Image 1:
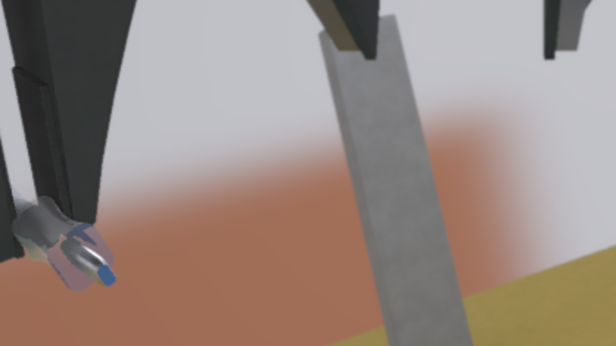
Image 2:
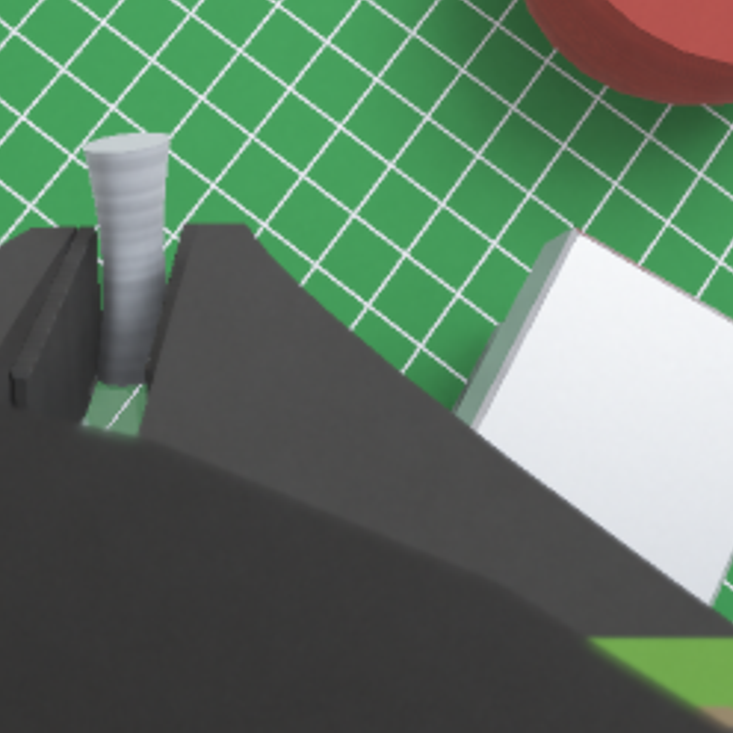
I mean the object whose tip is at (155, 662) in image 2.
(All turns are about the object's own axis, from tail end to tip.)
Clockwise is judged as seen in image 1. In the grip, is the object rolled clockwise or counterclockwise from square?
Counterclockwise

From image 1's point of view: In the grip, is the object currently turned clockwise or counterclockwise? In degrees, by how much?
Counterclockwise, 18°

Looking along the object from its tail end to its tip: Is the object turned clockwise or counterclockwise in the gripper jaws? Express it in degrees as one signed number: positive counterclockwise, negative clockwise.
-18

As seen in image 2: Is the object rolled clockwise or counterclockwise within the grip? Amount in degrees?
Clockwise, 18°
